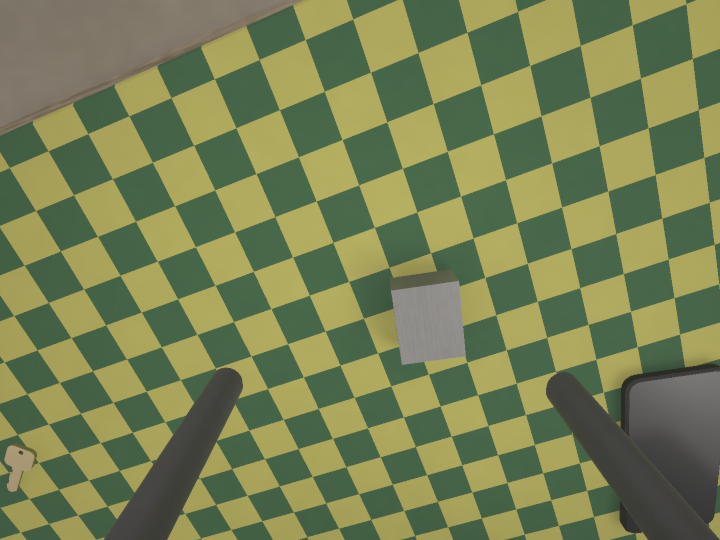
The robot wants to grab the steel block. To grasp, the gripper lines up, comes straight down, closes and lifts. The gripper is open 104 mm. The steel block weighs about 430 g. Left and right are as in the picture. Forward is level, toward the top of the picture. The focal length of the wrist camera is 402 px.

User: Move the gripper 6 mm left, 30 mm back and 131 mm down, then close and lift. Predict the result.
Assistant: A finger hits the steel block on the way in.

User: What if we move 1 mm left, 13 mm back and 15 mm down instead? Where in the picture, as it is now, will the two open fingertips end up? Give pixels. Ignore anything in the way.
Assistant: [255, 388] and [521, 391]

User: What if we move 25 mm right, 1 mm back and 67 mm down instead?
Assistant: [331, 307] and [538, 310]

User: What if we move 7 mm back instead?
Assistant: [245, 398] and [541, 402]

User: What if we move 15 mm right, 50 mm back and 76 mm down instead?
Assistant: [318, 382] and [502, 384]

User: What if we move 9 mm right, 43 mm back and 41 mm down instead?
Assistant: [296, 410] and [514, 413]

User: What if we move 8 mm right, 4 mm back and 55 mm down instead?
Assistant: [294, 324] and [511, 327]
